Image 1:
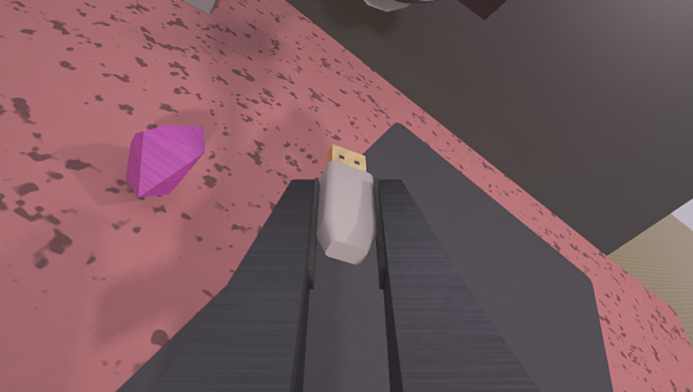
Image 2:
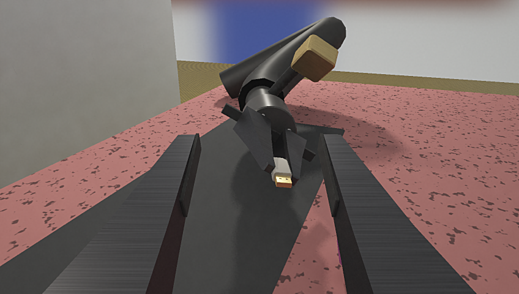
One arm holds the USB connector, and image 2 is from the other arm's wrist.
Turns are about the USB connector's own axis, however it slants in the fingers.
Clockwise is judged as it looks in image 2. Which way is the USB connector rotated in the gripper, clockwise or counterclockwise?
counterclockwise
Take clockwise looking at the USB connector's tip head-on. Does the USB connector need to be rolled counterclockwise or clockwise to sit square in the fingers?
clockwise
